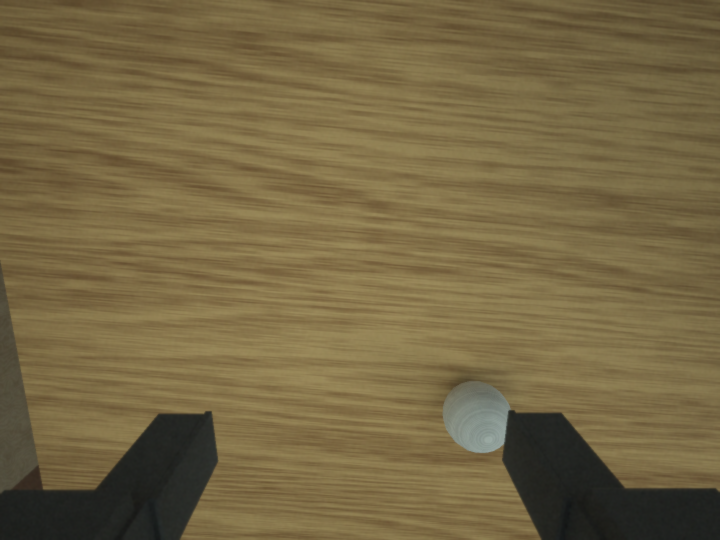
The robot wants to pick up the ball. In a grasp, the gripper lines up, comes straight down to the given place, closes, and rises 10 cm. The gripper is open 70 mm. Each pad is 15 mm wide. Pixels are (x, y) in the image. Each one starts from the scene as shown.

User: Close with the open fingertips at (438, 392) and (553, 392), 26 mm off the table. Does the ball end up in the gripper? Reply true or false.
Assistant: false

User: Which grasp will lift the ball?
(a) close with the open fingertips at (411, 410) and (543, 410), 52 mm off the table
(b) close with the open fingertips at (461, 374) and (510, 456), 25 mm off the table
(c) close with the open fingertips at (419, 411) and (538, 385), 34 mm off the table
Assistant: (b)

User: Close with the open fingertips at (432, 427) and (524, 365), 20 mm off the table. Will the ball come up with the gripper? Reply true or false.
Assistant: true

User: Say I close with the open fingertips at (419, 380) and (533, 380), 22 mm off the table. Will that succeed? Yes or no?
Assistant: No

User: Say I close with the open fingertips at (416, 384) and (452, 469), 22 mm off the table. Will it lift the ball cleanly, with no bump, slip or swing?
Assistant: No.

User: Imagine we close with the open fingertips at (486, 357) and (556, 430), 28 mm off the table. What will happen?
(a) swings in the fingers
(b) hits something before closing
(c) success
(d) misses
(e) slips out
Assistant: d

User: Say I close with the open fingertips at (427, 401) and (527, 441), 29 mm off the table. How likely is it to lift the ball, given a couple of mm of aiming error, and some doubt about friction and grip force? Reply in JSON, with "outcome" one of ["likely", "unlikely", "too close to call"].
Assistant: {"outcome": "too close to call"}
